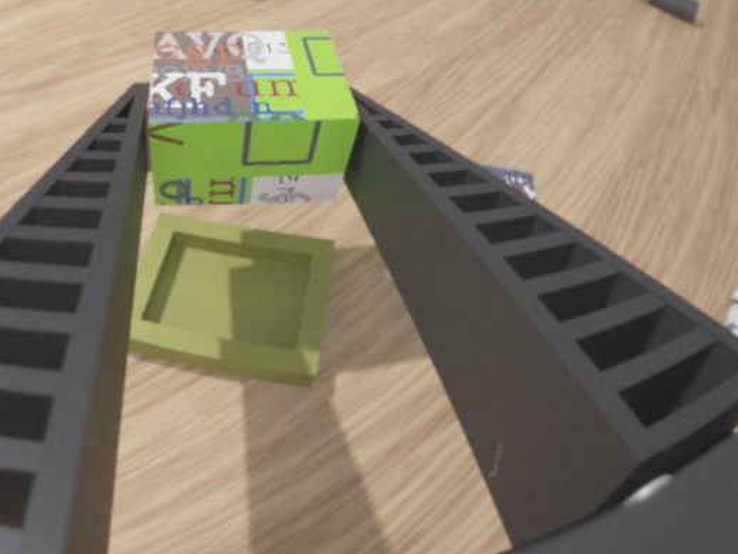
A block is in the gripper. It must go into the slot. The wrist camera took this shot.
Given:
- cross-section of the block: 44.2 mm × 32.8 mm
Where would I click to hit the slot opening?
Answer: (230, 287)

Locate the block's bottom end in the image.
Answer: (241, 155)

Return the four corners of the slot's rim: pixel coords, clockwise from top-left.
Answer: (173, 230), (312, 254), (295, 351), (140, 319)

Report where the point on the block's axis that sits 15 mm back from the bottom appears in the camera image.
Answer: (245, 113)

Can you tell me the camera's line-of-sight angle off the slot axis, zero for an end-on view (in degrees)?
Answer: 29 degrees

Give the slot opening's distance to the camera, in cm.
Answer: 16.3 cm

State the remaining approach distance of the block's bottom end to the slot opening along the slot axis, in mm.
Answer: 40.4 mm

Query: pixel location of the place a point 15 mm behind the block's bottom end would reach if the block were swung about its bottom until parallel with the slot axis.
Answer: (242, 113)

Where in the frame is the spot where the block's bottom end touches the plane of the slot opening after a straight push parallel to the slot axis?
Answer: (239, 241)

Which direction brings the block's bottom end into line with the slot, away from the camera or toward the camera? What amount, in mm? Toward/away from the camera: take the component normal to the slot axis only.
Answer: toward, 17.2 mm

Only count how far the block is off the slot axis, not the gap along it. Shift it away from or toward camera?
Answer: Toward

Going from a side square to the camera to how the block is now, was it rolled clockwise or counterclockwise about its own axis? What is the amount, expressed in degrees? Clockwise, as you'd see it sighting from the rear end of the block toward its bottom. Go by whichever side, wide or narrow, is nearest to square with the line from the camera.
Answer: counterclockwise, 9 degrees

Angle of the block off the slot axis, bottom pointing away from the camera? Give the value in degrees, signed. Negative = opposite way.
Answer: 0

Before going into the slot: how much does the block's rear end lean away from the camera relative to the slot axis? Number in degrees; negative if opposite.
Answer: 0

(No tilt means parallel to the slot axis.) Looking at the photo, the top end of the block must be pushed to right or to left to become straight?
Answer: left

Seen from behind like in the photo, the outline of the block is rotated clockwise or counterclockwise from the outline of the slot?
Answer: counterclockwise

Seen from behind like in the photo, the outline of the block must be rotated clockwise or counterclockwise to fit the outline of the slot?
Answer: clockwise
